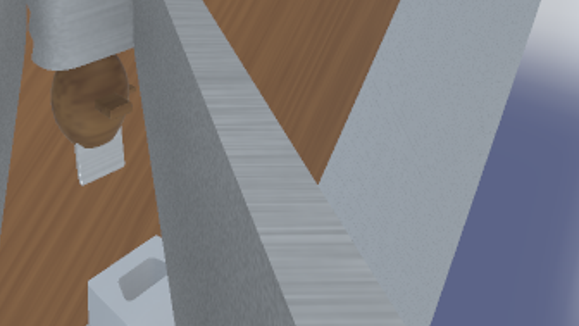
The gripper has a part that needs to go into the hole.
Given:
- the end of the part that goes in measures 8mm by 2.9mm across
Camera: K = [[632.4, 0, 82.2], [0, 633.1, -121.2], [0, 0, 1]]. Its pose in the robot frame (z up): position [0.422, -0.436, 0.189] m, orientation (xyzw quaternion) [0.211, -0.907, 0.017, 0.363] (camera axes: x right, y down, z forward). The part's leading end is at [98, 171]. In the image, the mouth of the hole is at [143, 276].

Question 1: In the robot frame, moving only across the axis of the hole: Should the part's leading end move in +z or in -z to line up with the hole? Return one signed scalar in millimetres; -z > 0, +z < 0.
-10.8

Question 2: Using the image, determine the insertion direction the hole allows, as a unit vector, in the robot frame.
[-0.54, 0.84, -0.01]

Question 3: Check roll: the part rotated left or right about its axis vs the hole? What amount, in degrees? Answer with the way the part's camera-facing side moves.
left, 6.6 degrees

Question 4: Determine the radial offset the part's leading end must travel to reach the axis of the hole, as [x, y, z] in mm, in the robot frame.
[1.5, 1.1, 10.8]

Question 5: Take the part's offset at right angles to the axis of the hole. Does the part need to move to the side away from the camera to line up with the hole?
No

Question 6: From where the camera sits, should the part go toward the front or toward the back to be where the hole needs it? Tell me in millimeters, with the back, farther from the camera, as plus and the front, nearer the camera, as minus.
-9.0 mm

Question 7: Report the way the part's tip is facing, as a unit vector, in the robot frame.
[-0.53, 0.84, 0.10]

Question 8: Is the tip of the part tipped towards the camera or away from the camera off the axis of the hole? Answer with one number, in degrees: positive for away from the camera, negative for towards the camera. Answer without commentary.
-4.7

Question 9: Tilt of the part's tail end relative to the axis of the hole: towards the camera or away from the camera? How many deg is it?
away, 4.7 degrees

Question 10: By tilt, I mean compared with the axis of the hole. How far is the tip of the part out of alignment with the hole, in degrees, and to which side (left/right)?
4.3 degrees, right

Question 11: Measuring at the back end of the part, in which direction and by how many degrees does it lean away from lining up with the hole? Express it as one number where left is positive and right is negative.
+4.3°

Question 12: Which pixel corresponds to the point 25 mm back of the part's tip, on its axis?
[82, 13]

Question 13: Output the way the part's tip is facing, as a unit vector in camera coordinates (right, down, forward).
[0.10, 0.99, 0.12]

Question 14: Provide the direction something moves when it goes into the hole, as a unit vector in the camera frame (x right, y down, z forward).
[0.03, 0.98, 0.20]

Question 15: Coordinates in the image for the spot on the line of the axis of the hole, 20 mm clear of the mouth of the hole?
[142, 149]

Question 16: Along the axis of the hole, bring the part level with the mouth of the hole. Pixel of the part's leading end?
[100, 228]
